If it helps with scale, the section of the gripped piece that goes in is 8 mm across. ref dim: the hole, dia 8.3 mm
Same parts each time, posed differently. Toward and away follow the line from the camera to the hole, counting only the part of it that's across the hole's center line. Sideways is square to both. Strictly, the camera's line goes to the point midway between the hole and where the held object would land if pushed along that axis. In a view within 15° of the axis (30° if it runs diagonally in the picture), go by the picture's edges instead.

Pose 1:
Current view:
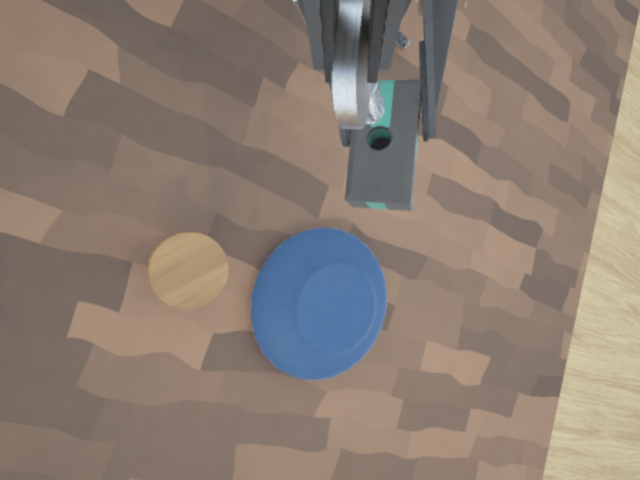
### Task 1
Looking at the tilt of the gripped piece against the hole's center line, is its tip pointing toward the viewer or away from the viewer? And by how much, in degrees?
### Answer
0 degrees
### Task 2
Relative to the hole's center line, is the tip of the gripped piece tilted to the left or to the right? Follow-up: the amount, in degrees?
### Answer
0 degrees
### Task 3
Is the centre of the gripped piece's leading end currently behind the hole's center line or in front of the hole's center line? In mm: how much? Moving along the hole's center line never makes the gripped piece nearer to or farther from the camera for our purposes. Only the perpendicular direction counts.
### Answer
0 mm
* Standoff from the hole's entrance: 23 mm

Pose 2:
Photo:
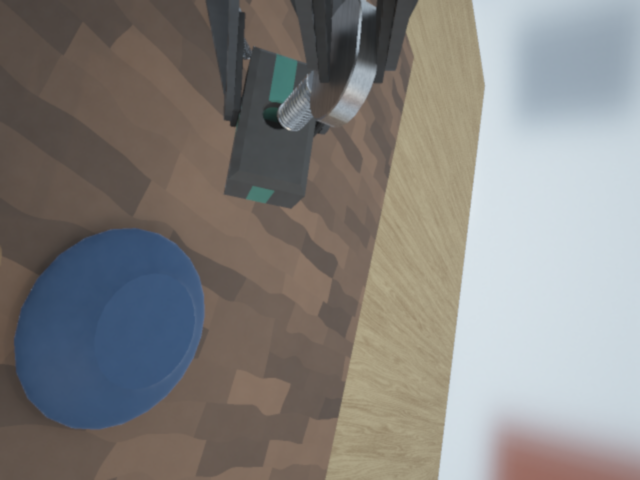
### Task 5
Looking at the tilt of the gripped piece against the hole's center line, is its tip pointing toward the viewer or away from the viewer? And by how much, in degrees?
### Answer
7 degrees toward
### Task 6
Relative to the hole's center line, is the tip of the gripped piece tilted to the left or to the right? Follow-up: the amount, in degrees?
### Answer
10 degrees left
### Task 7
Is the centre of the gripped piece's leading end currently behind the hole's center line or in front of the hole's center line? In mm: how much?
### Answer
3 mm in front
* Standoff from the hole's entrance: 8 mm

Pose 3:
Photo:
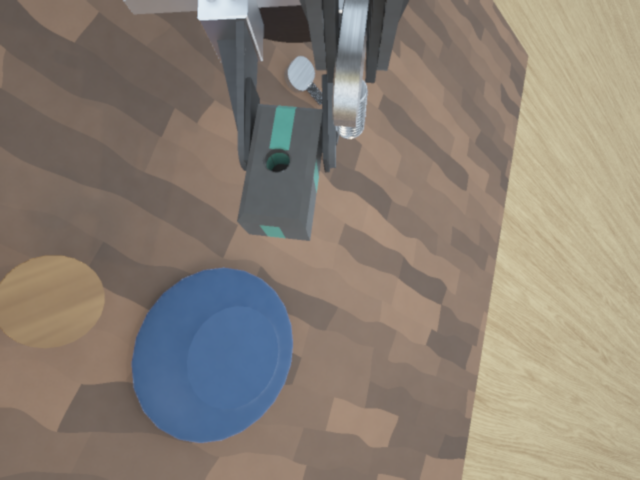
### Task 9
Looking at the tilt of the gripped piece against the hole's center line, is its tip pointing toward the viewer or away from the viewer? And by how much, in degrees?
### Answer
1 degree toward
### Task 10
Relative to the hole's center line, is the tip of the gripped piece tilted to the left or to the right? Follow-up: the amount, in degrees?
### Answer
0 degrees
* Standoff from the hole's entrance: 17 mm

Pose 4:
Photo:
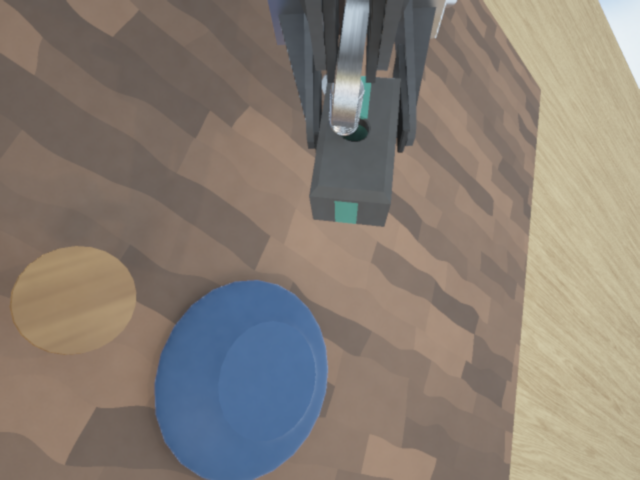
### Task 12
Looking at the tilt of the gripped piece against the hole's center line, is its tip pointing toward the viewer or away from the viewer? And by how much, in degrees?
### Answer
8 degrees away
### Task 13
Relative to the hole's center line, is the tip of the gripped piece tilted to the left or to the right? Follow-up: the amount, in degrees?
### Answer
3 degrees left
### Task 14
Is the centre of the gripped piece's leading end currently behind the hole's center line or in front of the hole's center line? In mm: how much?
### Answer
0 mm
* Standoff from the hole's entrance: 2 mm

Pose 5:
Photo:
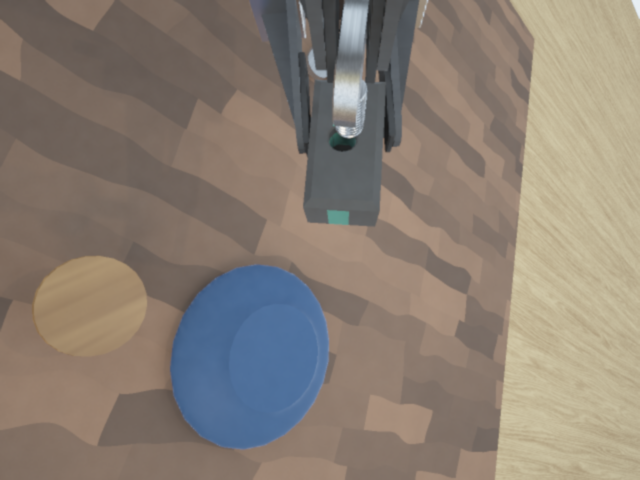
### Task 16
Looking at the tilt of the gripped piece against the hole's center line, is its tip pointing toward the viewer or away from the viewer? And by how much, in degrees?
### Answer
0 degrees
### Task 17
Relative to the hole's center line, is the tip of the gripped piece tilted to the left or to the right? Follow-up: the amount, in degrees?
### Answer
0 degrees
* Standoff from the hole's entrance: 7 mm

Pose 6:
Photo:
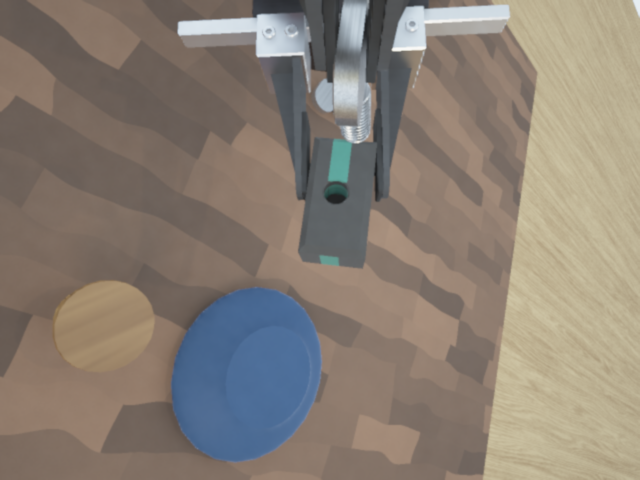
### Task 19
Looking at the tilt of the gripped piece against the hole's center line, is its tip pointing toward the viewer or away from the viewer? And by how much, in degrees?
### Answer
3 degrees toward
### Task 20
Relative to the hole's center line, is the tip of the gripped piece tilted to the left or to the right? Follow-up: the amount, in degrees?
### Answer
3 degrees right
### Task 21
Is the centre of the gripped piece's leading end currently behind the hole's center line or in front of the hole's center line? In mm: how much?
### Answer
8 mm behind
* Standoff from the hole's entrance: 25 mm

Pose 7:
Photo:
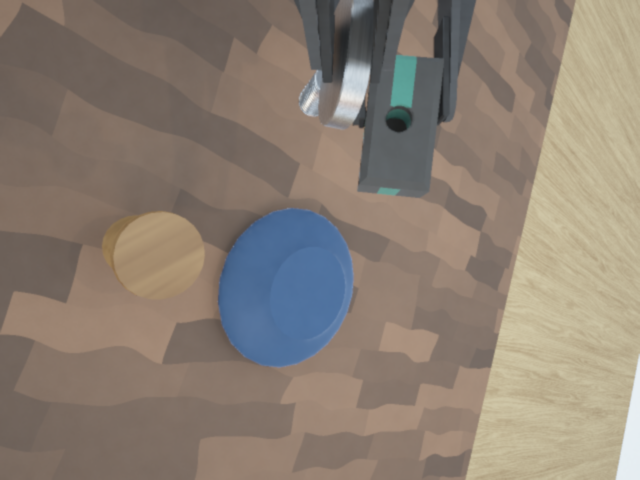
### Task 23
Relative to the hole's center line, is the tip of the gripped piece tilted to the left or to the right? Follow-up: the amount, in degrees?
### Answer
20 degrees left
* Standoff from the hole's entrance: 14 mm

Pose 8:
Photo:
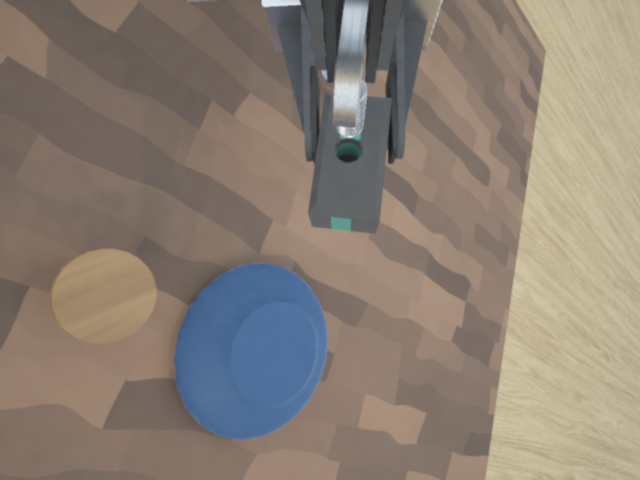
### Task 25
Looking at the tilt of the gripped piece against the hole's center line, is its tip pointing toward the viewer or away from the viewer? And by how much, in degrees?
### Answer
0 degrees
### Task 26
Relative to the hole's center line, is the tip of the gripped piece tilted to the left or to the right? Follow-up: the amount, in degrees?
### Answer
0 degrees
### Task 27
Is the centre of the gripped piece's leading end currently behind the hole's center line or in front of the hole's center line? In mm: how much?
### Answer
0 mm
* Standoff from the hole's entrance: 15 mm
